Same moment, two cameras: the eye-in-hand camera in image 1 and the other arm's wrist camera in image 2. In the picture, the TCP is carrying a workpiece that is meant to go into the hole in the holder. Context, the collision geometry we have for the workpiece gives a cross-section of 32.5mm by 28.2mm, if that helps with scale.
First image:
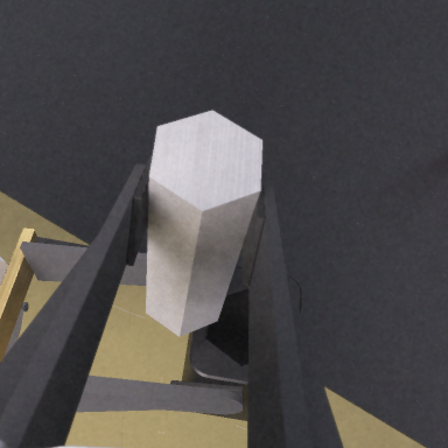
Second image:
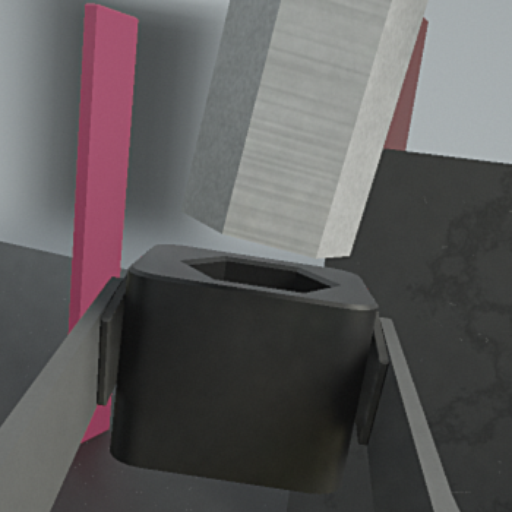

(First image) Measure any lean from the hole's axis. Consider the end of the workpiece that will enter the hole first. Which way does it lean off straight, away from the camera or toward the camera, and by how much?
Away from the camera, 6°

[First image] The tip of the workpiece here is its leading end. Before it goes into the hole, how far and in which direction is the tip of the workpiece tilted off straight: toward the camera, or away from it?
6° away from the camera

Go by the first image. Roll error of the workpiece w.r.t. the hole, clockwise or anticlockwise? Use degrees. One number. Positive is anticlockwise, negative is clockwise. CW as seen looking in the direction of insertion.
+3

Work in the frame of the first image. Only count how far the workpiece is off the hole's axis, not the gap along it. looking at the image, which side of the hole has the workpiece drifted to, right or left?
left

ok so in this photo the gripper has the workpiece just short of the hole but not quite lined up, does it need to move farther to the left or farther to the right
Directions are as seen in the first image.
farther to the right
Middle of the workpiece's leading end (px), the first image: [183, 297]
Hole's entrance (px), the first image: [245, 323]
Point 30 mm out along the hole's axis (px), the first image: [260, 287]
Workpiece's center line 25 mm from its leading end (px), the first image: [188, 270]
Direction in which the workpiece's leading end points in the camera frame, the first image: [-0.11, 0.51, 0.85]
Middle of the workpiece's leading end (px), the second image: [266, 233]
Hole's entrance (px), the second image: [260, 272]
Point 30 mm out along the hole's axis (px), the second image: [281, 136]
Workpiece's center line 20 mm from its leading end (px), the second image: [295, 124]
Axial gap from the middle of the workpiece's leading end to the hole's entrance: 1.22 cm
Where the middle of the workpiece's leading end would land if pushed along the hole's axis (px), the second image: [256, 297]
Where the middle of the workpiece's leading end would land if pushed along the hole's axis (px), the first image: [181, 311]
